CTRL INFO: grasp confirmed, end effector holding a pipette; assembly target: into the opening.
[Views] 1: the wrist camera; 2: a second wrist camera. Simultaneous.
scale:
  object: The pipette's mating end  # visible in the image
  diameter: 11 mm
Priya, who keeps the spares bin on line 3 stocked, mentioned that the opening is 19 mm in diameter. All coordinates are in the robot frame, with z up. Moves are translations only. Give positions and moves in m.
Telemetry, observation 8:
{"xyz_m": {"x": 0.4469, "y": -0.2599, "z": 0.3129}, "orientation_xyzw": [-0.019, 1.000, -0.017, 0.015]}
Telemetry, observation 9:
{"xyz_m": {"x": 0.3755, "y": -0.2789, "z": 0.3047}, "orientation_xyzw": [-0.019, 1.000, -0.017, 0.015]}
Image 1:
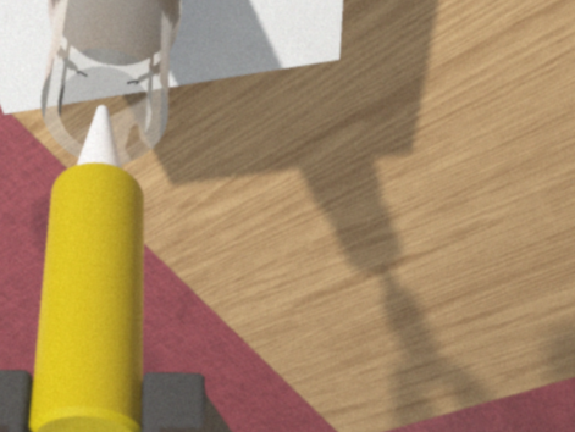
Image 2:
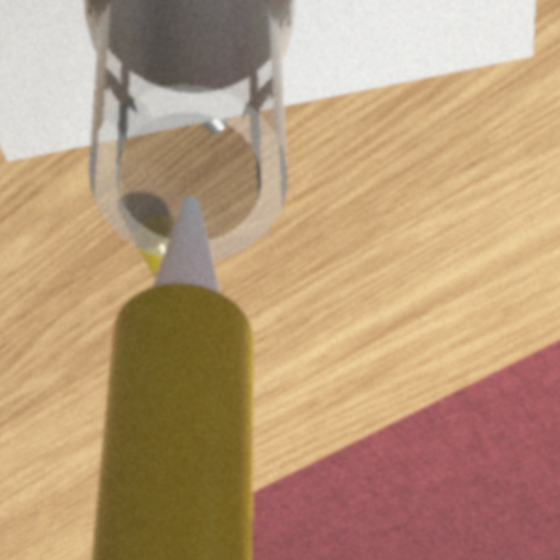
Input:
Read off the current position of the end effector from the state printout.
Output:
{"x": 0.3755, "y": -0.2789, "z": 0.3047}
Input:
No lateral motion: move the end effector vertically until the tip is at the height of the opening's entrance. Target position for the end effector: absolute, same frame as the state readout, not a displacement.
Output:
{"x": 0.3755, "y": -0.2789, "z": 0.3026}
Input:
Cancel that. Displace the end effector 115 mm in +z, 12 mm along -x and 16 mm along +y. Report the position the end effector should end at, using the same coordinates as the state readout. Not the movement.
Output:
{"x": 0.3635, "y": -0.2629, "z": 0.4197}
